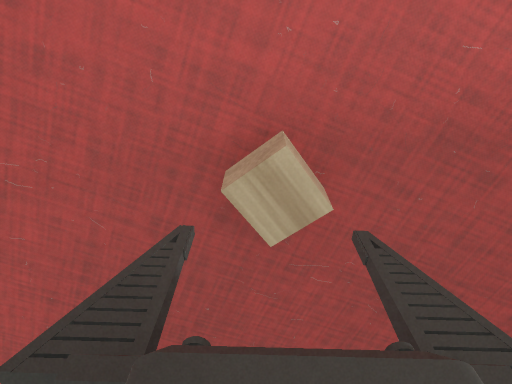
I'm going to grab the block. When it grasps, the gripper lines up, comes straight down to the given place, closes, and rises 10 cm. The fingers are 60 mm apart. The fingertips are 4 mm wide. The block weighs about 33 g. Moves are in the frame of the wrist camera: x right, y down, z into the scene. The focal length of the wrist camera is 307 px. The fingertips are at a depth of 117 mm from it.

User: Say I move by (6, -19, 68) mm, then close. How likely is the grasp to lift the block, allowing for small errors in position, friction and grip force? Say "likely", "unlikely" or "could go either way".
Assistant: could go either way

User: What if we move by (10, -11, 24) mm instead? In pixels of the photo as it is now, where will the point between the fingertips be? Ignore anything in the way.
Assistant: (292, 202)
